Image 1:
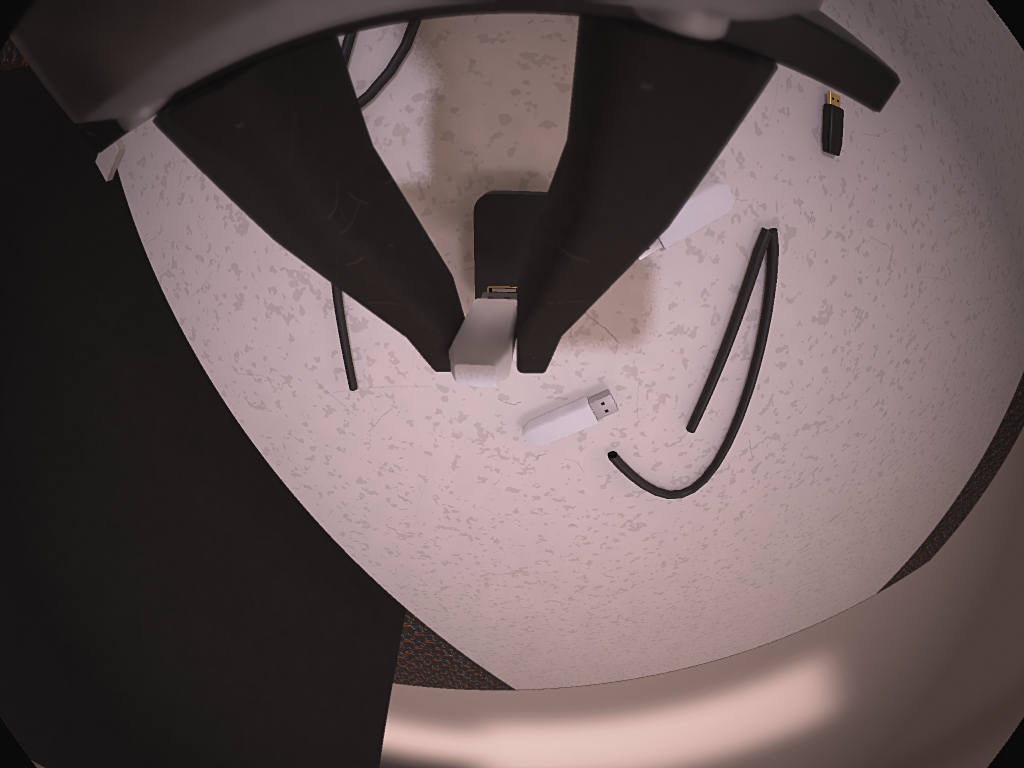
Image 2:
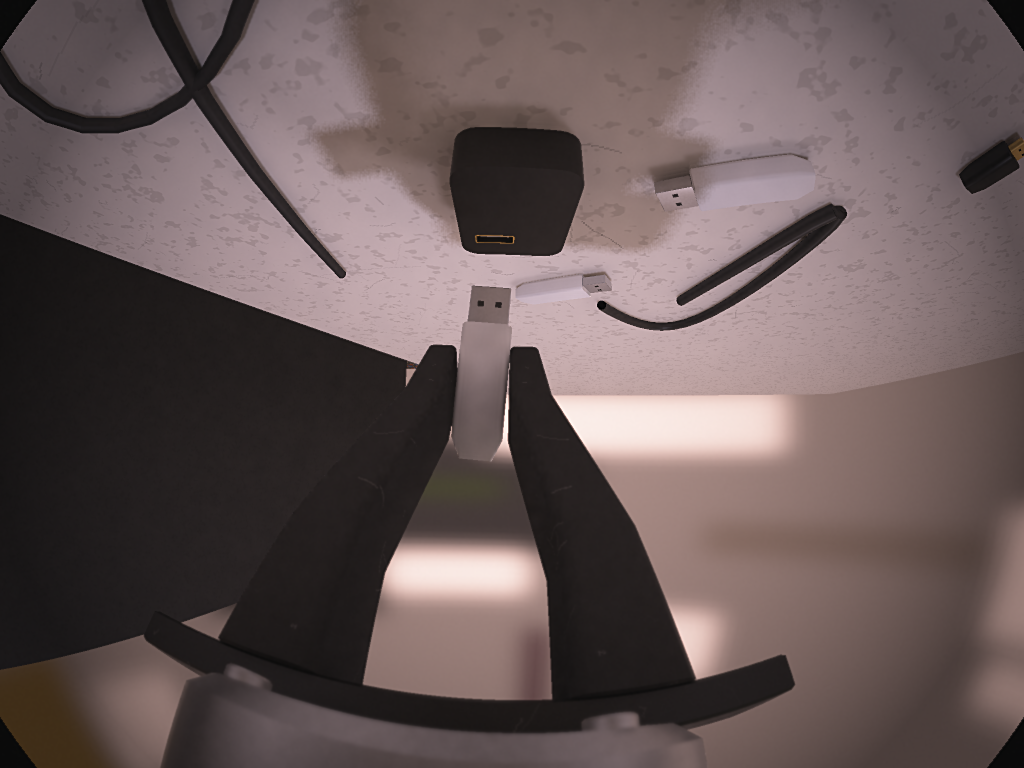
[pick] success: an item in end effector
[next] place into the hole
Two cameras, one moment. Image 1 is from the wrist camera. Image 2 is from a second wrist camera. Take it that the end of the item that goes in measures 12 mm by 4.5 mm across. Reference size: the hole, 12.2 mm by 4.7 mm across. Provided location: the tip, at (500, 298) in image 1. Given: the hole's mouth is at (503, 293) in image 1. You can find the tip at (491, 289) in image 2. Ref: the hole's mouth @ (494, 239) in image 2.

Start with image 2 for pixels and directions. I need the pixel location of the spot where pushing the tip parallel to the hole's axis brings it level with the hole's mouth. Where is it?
(494, 231)
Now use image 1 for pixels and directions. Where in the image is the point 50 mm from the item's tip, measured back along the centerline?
(476, 373)
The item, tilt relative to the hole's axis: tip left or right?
right
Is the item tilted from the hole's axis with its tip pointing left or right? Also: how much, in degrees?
right, 4°
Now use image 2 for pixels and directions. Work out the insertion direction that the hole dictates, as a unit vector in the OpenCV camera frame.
[0.02, -0.99, 0.11]
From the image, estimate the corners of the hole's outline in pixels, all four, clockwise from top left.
(476, 235), (513, 236), (512, 242), (477, 242)
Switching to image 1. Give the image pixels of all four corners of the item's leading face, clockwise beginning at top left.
(483, 291), (518, 292), (518, 305), (483, 304)
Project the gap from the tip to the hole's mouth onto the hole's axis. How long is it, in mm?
20.4 mm
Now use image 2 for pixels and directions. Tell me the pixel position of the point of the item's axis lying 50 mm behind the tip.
(475, 455)
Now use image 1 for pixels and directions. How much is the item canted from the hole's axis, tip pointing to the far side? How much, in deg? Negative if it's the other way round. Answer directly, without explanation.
1
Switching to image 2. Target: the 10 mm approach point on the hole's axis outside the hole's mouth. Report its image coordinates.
(493, 265)
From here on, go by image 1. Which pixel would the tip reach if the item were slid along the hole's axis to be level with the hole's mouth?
(503, 280)
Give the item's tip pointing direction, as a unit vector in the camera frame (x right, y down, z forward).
[0.09, -0.54, 0.84]
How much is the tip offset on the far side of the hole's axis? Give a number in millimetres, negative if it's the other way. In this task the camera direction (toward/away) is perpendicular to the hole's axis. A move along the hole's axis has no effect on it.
-5.5
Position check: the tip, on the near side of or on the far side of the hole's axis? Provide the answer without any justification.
near side
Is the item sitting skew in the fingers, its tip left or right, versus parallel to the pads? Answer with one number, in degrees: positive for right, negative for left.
3
